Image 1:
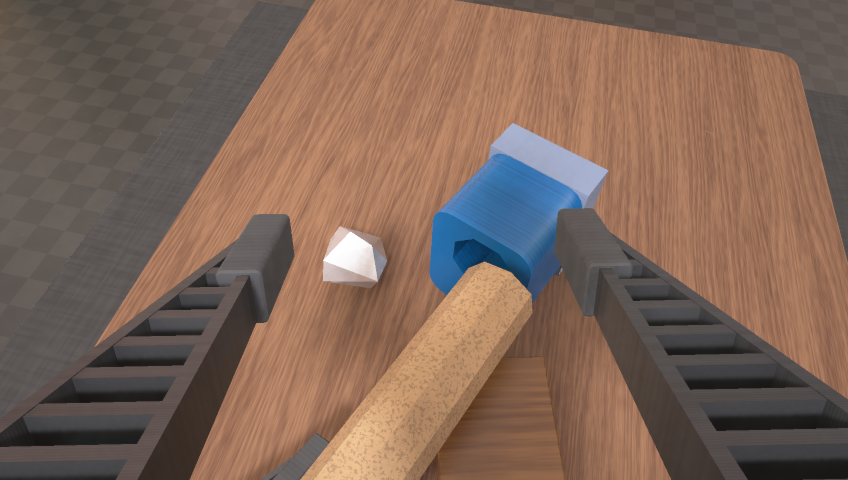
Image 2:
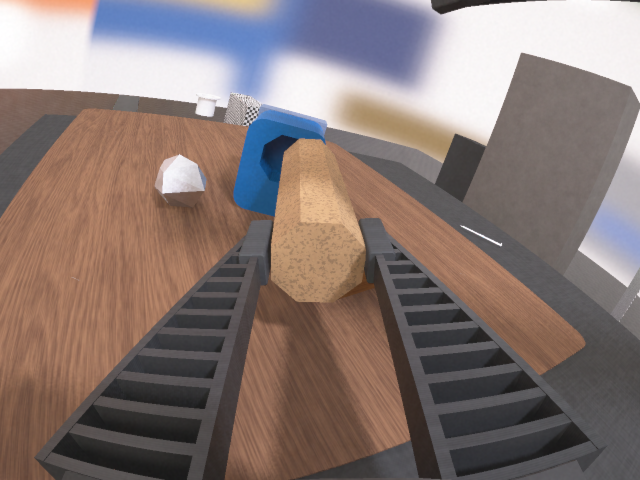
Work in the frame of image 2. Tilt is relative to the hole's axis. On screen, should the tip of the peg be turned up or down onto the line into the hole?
down
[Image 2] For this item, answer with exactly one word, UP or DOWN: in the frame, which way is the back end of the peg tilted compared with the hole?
DOWN
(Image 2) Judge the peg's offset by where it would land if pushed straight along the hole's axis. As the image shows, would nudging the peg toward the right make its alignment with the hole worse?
Yes
